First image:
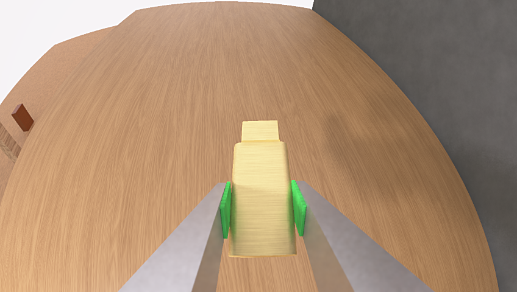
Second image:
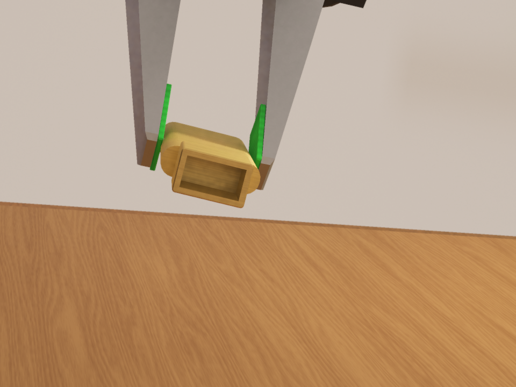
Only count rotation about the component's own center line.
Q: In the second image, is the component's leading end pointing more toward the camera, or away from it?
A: toward
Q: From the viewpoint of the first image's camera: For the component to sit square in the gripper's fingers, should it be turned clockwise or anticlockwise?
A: clockwise
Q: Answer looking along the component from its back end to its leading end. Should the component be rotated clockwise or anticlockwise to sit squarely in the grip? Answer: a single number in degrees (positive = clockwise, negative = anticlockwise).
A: 2
